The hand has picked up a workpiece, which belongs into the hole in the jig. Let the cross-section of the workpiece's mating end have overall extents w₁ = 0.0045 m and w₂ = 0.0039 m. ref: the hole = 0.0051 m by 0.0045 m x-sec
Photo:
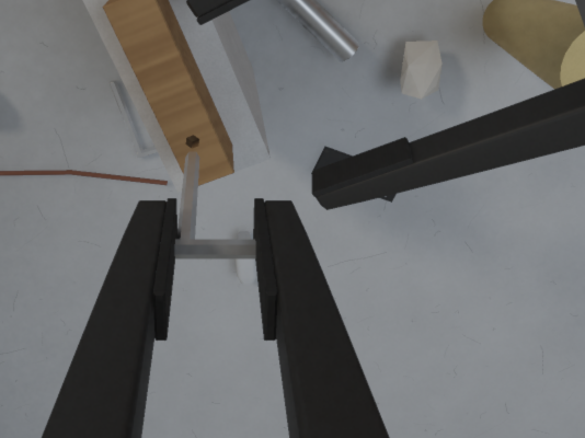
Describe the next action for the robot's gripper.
Roll the workpiece 22° counterclockwise, as seen from its rear end. Then guide it straight in.
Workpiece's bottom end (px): (192, 156)
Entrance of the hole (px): (192, 141)
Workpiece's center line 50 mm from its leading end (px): (184, 254)
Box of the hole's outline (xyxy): [185, 135, 199, 148]
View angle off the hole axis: 26°
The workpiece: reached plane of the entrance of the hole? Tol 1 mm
No
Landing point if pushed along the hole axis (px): (194, 140)
